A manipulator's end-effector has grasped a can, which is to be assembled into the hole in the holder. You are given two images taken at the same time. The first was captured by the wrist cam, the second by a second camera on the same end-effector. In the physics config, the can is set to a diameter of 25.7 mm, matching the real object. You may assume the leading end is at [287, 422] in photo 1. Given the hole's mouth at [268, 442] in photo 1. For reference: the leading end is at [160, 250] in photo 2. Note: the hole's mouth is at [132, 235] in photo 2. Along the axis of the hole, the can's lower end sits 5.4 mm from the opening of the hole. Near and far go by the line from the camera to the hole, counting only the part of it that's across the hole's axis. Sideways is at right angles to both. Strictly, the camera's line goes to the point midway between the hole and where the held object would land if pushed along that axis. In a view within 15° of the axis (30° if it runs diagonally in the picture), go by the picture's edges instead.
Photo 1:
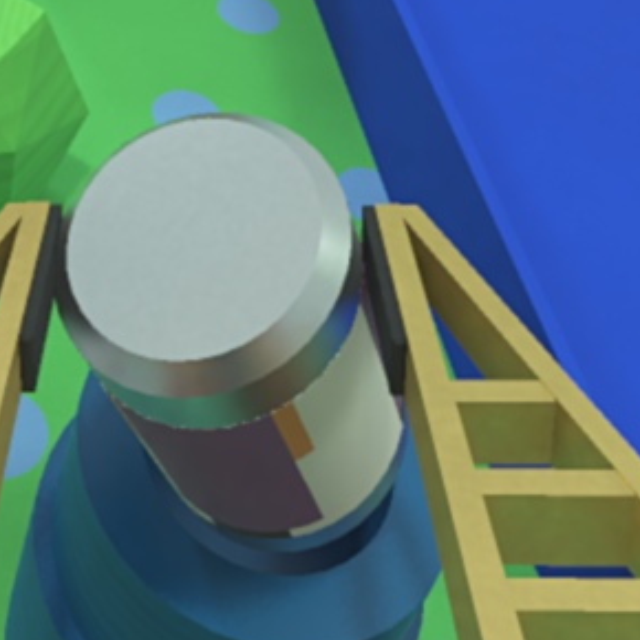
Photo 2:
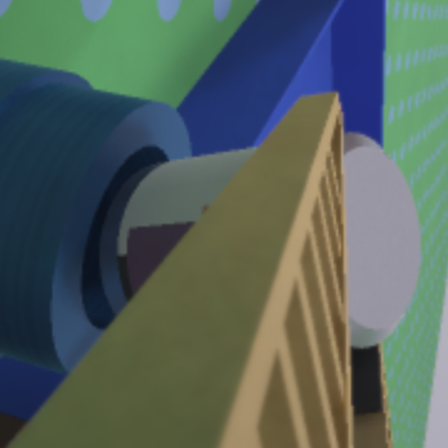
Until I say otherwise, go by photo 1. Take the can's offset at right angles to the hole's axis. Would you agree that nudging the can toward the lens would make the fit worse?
Yes

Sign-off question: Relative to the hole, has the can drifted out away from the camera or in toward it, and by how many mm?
In toward the camera, 0.7 mm

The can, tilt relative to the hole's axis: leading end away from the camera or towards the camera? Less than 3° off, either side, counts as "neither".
Away

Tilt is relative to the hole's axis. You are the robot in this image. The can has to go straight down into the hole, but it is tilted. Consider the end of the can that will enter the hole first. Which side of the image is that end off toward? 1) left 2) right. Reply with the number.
2

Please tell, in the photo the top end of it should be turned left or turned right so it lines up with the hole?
right

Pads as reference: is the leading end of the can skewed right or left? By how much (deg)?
Right, 14°
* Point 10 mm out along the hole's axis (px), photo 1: [291, 385]
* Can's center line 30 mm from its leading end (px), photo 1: [218, 284]
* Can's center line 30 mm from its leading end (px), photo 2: [315, 238]
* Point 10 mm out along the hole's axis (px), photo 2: [191, 249]
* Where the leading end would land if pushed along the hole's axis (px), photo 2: [128, 242]
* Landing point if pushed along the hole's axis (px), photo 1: [274, 452]

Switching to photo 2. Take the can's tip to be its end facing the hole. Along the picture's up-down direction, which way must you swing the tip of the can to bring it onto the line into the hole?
Upward

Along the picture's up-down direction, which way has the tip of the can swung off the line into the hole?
Downward
